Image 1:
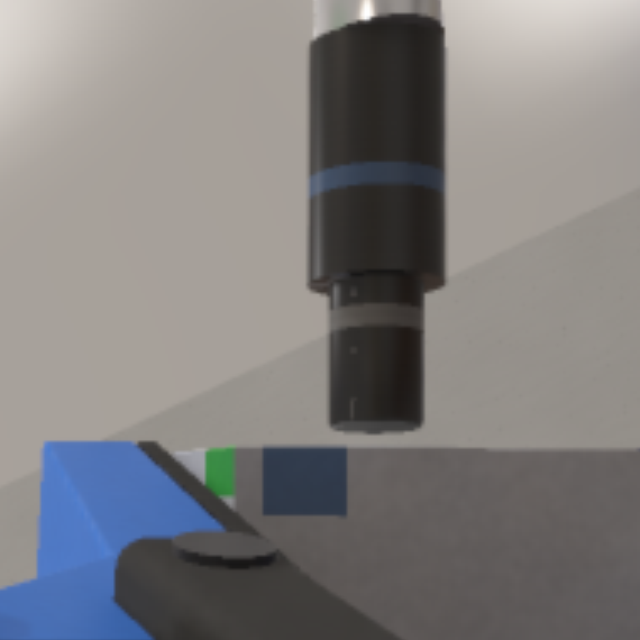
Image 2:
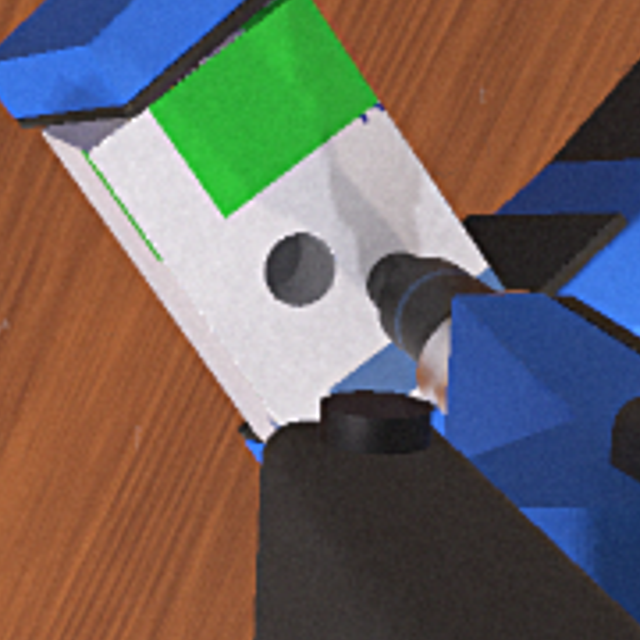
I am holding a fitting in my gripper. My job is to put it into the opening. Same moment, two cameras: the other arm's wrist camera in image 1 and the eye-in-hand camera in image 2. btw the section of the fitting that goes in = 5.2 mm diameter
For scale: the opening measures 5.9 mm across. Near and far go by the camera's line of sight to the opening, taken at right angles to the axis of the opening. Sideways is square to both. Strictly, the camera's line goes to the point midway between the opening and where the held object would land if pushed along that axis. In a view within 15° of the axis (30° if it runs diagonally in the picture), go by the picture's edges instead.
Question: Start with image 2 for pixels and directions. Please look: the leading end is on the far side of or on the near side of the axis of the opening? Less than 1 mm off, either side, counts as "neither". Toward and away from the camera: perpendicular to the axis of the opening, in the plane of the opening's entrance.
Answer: far side
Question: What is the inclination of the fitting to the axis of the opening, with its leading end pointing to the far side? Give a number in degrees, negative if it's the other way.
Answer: 5
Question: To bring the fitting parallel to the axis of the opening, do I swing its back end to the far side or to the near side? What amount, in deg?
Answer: far side, 5°
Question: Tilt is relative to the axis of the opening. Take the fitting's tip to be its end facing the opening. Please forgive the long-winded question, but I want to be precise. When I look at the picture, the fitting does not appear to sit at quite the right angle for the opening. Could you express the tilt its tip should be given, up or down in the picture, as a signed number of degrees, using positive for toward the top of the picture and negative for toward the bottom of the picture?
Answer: -5°
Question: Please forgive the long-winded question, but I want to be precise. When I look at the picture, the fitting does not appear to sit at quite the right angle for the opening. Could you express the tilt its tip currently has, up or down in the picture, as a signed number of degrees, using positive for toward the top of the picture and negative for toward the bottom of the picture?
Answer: +5°
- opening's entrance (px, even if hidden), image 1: [433, 453]
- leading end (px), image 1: [375, 427]
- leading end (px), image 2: [398, 283]
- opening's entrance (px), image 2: [300, 269]
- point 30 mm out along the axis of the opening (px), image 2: [452, 343]
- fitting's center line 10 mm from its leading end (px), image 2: [433, 310]
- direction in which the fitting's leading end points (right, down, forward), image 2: [-0.03, -0.22, 0.98]
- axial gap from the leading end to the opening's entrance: 1.3 mm
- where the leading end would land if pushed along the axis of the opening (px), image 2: [391, 280]
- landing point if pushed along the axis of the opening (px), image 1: [375, 450]
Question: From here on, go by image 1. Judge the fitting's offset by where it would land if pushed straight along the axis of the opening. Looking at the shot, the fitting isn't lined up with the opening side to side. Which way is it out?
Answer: Left
